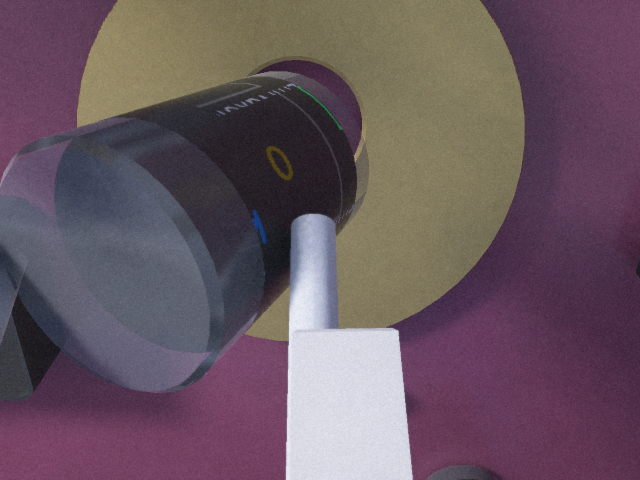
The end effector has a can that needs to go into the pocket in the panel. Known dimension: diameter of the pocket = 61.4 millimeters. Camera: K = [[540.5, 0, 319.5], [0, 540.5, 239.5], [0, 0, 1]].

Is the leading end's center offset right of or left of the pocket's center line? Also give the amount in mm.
1.8 mm left

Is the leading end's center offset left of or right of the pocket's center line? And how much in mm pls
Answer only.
1.8 mm left

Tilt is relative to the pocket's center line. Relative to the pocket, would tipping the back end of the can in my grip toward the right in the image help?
Yes

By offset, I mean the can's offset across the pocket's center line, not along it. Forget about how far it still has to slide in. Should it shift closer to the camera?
No

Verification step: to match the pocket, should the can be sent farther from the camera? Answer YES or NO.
YES

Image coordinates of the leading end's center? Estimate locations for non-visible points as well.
(288,160)

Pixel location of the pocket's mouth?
(297,128)

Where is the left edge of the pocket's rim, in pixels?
(231,118)

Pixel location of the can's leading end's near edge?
(297,78)

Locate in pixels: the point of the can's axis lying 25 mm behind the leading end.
(251,183)

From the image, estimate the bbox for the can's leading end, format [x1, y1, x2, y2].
[219, 76, 365, 234]

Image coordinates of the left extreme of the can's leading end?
(219,139)

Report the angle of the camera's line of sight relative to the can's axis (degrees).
32

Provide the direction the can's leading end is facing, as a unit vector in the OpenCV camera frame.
[0.40, -0.40, 0.82]

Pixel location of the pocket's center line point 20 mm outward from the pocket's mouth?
(295,141)

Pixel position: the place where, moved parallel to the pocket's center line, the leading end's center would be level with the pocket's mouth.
(295,106)
